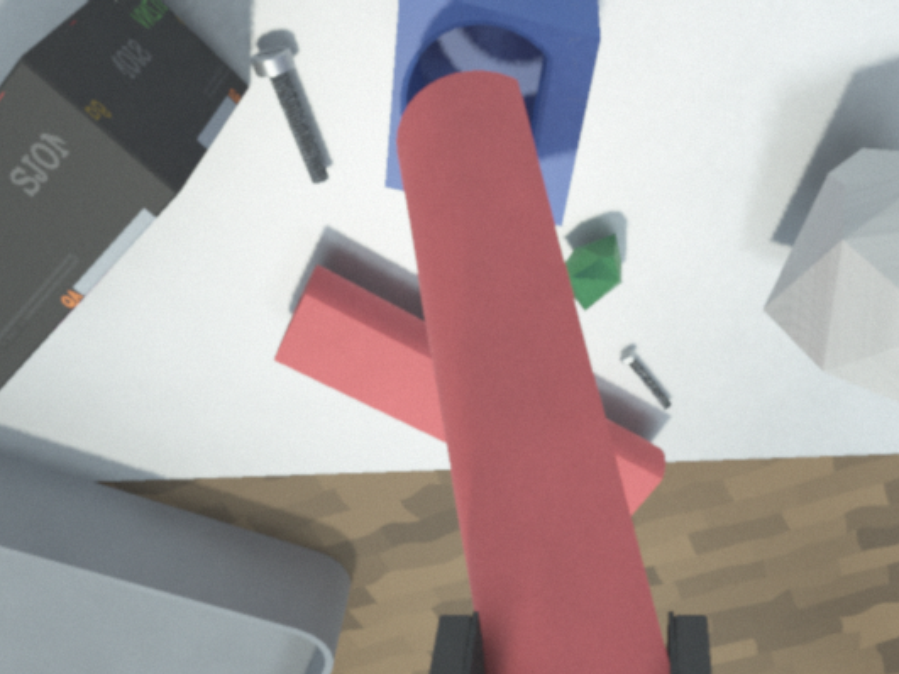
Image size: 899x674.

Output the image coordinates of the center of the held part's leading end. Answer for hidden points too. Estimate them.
(476, 144)
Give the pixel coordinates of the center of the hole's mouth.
(487, 116)
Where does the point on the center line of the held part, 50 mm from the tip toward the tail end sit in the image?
(524, 360)
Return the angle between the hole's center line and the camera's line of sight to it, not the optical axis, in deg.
20°
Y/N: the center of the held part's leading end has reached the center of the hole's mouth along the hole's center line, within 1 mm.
No
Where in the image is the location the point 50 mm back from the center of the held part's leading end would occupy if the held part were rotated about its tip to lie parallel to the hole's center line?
(453, 280)
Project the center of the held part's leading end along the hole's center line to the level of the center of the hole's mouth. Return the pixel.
(481, 116)
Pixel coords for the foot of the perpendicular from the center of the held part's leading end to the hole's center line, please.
(483, 144)
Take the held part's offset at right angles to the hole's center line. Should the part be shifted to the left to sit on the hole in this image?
No
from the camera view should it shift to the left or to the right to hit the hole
to the right
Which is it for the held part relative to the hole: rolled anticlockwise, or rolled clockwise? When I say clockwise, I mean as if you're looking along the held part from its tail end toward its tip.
Anticlockwise
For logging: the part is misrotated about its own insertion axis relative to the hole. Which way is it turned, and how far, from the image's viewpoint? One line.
counterclockwise 14 degrees
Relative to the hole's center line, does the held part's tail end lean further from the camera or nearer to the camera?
Further
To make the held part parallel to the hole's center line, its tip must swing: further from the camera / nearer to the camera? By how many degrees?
Further, 15°
